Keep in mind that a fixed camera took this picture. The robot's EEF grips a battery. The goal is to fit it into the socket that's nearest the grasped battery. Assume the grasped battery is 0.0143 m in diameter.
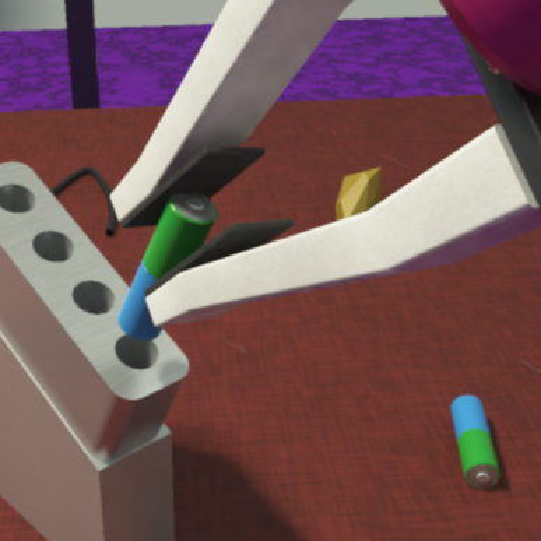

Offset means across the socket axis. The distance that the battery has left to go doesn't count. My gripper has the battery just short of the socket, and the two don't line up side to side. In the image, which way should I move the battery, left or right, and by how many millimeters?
Right, 2 mm
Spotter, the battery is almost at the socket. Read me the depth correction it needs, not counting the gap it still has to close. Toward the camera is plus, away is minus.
-2 mm
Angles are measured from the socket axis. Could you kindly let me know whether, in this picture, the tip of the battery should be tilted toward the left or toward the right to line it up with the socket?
The tip should be tilted toward the right.
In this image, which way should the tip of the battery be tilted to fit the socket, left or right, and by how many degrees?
Right, 3 degrees
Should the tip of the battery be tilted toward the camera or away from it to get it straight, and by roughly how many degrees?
Away from the camera, 6°
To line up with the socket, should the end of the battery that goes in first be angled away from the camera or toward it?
away
